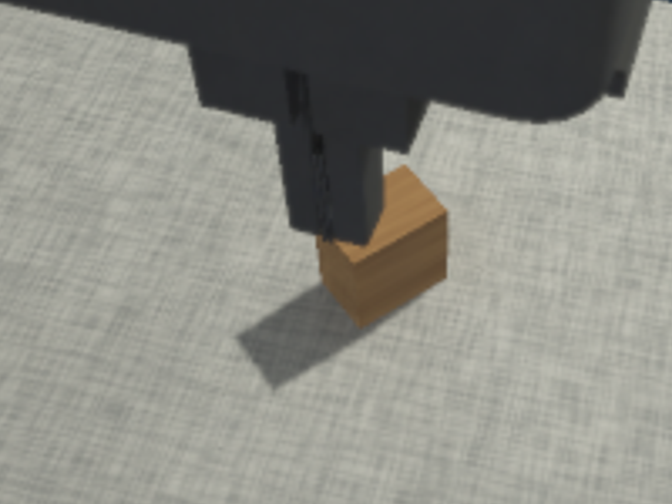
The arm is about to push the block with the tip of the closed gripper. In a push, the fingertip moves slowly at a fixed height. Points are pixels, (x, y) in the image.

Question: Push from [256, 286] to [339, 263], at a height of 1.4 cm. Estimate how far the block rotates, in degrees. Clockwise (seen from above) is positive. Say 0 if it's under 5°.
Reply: 0

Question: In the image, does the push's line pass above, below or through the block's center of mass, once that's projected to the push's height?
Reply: Through it

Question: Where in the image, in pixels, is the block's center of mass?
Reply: [382, 246]
